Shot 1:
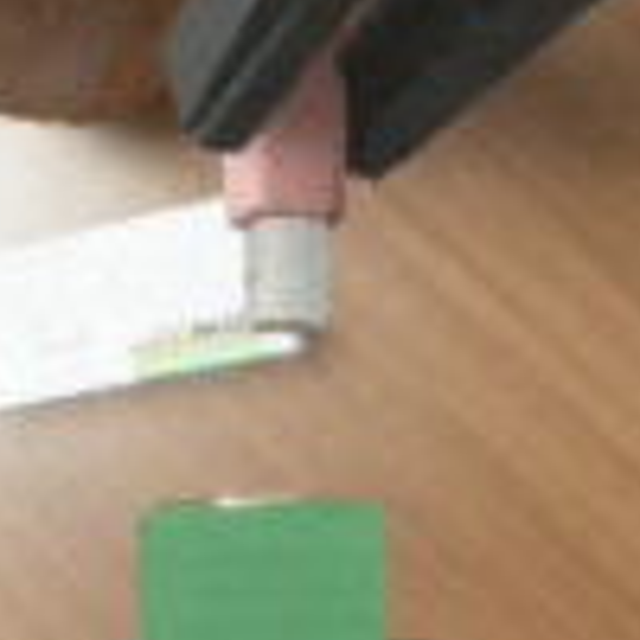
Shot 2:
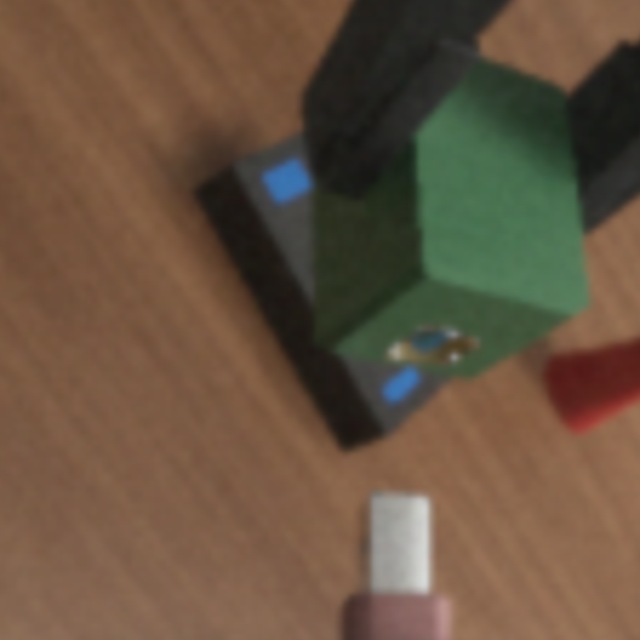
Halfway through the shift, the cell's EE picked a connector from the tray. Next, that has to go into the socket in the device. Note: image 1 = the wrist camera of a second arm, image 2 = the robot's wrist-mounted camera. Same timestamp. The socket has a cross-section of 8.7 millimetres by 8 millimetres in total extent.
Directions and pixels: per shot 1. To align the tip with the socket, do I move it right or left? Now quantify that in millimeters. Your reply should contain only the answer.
3 mm left
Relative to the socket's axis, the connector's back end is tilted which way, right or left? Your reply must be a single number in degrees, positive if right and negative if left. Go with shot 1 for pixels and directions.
1
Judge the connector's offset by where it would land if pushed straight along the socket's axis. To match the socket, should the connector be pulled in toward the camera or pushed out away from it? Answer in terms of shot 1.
Pulled in
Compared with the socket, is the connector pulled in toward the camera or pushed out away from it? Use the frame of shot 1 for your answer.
Pushed out
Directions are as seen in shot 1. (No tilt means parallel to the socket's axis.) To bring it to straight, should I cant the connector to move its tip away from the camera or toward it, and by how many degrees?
Tip away from the camera, 6°
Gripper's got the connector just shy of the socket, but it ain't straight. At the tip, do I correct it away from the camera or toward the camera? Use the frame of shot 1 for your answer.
Away
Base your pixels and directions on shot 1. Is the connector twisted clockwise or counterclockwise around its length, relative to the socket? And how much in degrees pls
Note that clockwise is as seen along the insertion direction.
Unclear from this view: somewhere between 5° clockwise and 26° counterclockwise. A closer look or another angle would help.
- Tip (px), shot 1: (282, 329)
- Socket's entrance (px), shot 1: (254, 499)
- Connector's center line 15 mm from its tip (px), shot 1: (283, 198)
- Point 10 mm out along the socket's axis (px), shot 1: (253, 405)
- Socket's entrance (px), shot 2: (434, 347)
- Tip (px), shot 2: (393, 501)
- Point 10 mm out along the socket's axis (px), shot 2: (439, 422)
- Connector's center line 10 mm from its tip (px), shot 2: (393, 582)
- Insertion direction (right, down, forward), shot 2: [-0.08, -0.97, 0.23]
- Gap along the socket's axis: 19 mm
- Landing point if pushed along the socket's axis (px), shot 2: (386, 361)
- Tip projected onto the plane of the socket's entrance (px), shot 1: (285, 497)
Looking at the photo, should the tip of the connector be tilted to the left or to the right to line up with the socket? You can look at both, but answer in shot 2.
To the left.
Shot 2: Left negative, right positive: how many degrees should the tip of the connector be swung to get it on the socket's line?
-4°
